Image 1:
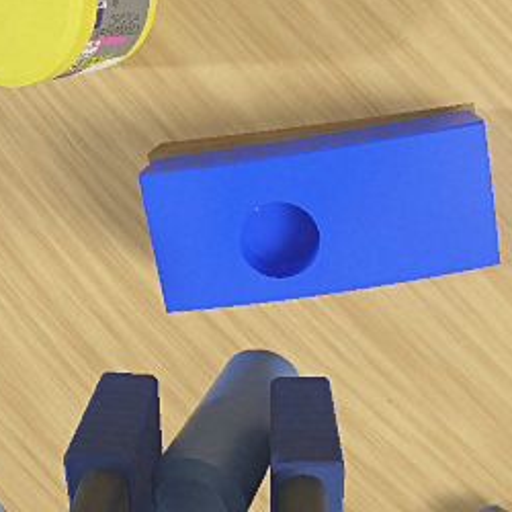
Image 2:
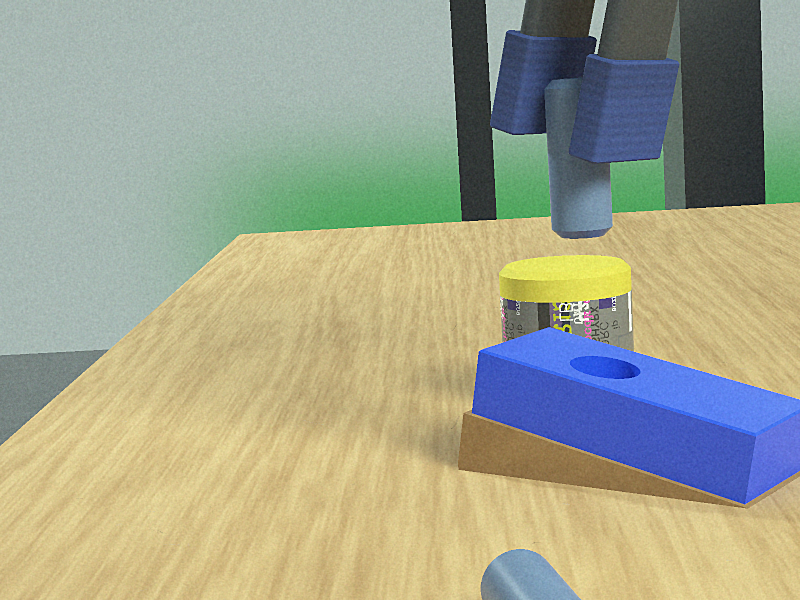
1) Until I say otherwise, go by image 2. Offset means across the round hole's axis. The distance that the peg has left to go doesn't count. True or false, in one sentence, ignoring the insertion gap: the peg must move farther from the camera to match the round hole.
True, it must move farther from the camera.
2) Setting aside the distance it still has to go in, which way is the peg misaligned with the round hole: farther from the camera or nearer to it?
Nearer
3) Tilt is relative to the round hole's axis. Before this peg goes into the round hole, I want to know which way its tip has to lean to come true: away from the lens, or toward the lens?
Away from the lens
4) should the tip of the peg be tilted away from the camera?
yes
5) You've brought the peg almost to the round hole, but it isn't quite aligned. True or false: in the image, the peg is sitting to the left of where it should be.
True
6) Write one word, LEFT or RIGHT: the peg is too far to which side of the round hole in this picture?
LEFT
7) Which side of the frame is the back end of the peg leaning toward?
Left
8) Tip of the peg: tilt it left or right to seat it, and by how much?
Left by 10°
